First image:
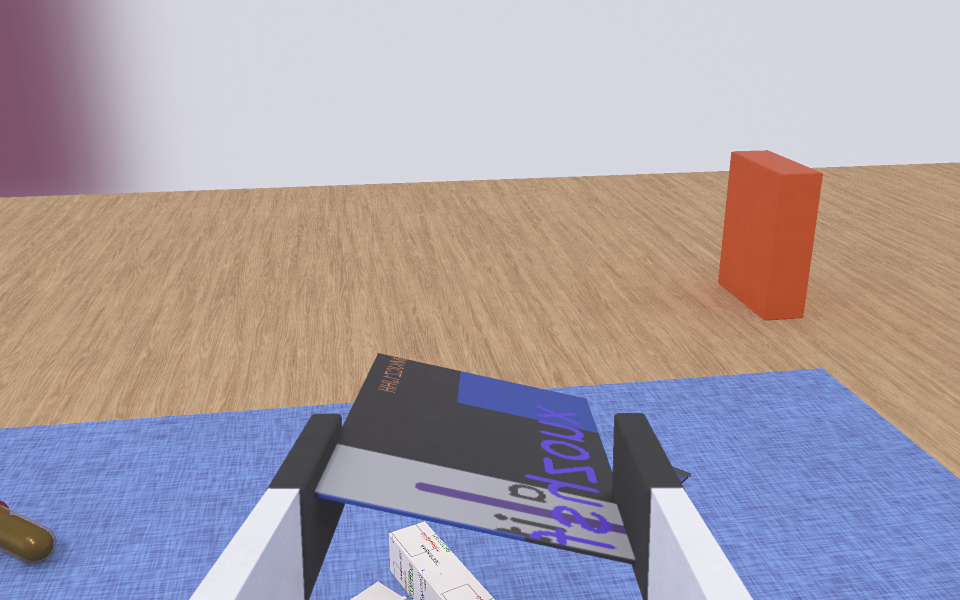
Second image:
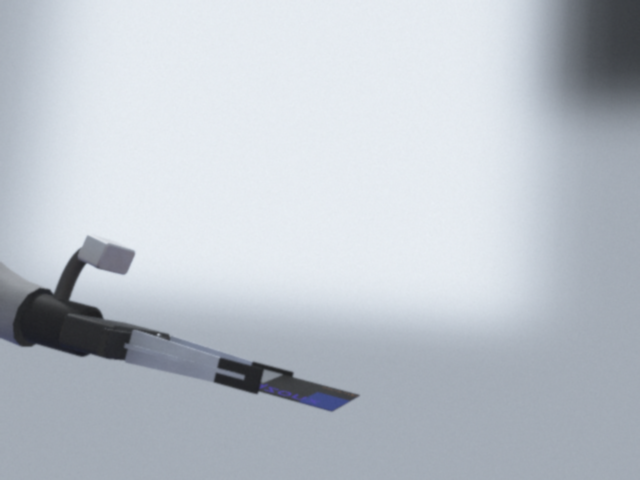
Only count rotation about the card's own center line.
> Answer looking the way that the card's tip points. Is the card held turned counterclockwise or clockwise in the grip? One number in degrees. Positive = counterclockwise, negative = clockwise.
-12.9
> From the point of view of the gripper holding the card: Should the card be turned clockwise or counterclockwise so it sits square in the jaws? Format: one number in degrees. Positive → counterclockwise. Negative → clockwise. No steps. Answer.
+12.9
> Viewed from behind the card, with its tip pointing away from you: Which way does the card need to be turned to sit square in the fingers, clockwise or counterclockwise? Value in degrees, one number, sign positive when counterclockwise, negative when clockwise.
+12.9
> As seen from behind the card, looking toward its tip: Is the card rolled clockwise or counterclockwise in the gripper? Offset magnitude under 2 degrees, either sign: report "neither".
clockwise
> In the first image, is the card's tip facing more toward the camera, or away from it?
away
